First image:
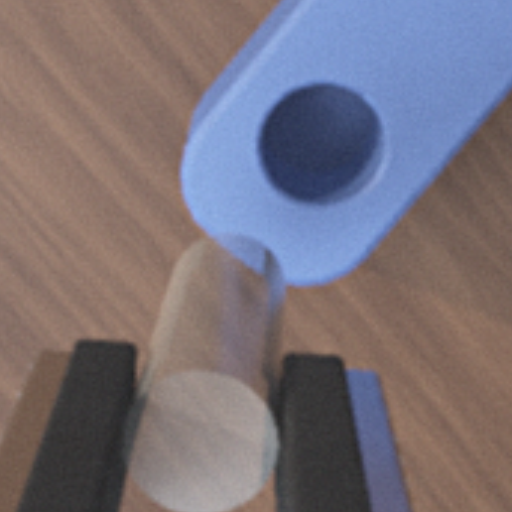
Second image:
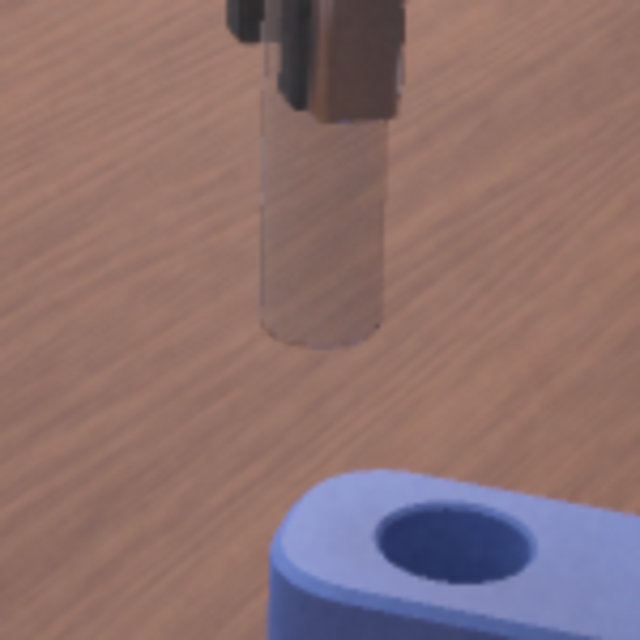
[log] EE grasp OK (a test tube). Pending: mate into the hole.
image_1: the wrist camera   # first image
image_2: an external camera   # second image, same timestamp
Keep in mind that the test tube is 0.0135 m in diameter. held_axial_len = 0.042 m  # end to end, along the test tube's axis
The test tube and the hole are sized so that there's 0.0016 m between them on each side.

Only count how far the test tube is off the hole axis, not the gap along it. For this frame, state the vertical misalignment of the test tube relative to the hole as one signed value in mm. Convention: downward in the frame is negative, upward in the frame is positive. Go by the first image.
-12 mm
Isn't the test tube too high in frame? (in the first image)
No
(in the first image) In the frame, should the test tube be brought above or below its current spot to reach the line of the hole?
Above
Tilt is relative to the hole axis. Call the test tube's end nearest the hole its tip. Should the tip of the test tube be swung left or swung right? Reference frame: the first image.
It should be swung left.
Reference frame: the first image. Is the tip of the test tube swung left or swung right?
It's swung right.
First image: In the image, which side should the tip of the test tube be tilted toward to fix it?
Left
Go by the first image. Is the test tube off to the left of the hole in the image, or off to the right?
It's off to the left.
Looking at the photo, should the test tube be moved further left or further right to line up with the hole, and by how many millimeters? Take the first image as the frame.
Further right, 12 mm
